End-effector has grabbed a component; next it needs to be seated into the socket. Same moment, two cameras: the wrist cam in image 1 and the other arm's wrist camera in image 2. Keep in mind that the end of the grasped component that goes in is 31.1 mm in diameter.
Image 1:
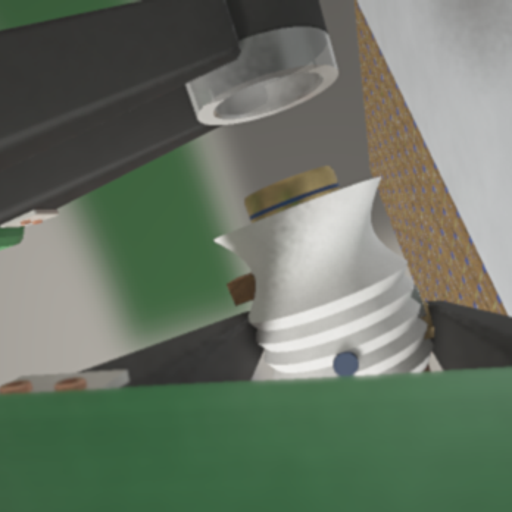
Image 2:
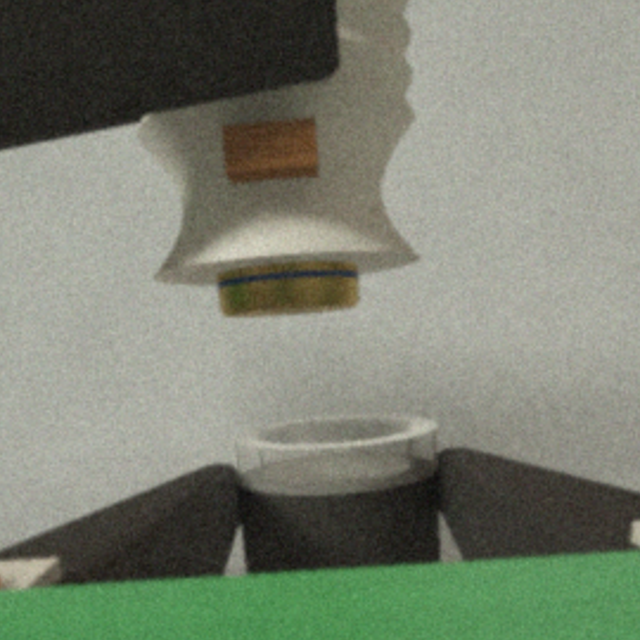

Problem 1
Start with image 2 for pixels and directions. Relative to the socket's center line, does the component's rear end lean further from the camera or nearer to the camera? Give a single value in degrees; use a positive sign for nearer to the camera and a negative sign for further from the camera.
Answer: -3
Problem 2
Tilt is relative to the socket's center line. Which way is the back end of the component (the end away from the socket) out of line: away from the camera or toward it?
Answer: Away from the camera
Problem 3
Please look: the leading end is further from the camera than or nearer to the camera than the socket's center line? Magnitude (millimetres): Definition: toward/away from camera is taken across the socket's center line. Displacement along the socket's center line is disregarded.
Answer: 1.7 mm nearer
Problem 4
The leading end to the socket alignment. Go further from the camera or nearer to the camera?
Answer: Further
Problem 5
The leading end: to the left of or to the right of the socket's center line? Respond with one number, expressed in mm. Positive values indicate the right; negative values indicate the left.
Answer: -8.0
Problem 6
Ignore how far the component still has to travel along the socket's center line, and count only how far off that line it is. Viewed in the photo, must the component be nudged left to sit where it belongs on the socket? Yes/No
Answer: No
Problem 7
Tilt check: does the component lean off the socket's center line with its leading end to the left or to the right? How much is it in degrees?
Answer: 0°
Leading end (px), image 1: (287, 182)
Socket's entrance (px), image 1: (268, 97)
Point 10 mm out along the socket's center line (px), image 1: (278, 129)
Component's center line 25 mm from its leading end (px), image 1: (314, 256)
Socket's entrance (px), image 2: (334, 429)
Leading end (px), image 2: (290, 312)
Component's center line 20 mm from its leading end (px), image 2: (283, 216)
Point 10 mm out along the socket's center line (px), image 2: (331, 386)
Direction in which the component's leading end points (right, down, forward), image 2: [0.07, 0.97, 0.22]
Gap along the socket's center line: 27.2 mm
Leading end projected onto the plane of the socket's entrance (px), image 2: (299, 433)
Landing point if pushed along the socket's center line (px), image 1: (259, 93)
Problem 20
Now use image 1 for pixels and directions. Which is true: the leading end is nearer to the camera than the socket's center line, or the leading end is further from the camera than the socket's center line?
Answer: Nearer
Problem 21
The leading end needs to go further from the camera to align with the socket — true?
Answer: Yes
